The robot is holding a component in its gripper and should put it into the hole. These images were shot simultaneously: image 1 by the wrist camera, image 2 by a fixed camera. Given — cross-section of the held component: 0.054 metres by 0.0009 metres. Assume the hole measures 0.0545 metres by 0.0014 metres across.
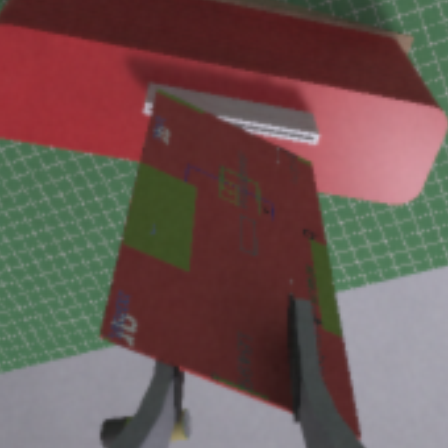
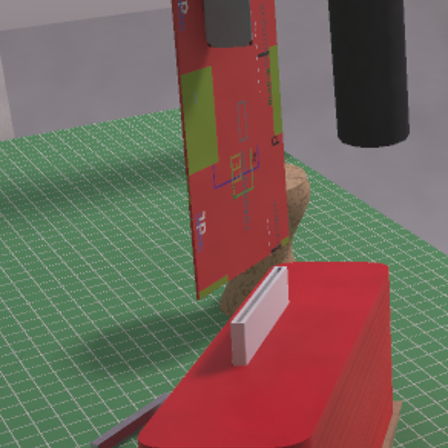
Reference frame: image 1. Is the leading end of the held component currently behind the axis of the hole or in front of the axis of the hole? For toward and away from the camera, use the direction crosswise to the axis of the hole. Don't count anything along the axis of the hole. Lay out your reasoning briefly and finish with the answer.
Image 1: tip at (236, 126), hole at (233, 124)
Image 2: tip at (246, 269), hole at (260, 292)
Let g be the gap along the axis, d the offset away from image 1's camera, and s the offset to the right in image 1
s ≈ 0.9 mm
In image 1 it looks 0.9 mm out along the axis: 0.55 g + 0.83 d = 0.9
In image 2 it looks 7.3 mm out along the axis: 0.96 g + 0.02 d + 0.29 s = 7.3
Solving: g = 7.4 mm, d = -3.8 mm
Answer: In front
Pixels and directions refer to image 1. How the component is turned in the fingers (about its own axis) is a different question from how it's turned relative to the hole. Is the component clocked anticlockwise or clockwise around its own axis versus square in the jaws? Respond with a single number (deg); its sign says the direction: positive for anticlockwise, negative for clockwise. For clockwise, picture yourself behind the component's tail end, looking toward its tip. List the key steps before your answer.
Across its tip, its midline runs from (161, 90) to (307, 161)
Square in the fingers, that would run from (152, 126) to (319, 126)
So it's rolled about 29° clockwise
Answer: -29
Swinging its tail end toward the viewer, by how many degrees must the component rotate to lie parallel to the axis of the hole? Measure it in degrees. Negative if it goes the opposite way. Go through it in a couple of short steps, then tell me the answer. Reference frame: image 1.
If it were straight, the component would be seen about 34° from end-on
It's seen about 33° from end-on
Its tail end leans 34 - 33 = 1° toward the viewer, so its tip points away from the viewer
Answer: -1
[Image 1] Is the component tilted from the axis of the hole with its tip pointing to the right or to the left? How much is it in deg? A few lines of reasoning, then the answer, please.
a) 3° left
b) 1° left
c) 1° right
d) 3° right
Tip at (236, 126)
50 mm back along its center line: (235, 245)
If it were straight, that would be at (246, 247)
The difference has a component of 10.6 px to the left
At about 4.29 px/mm, that's 10.6 / 4.29 = 2.5 mm
Its tail end leans asin(2.5 / 50) = 3° that way, so its tip points to the right
Answer: d
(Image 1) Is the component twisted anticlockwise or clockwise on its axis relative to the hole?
Clockwise
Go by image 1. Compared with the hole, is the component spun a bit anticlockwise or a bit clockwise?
clockwise
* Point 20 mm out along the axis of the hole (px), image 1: (236, 162)
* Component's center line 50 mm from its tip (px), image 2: (234, 106)
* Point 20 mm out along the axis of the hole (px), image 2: (257, 229)
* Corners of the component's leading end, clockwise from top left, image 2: (199, 298), (284, 243), (287, 244), (202, 299)
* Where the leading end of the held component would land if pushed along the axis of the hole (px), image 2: (247, 293)
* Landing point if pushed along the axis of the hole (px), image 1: (235, 113)
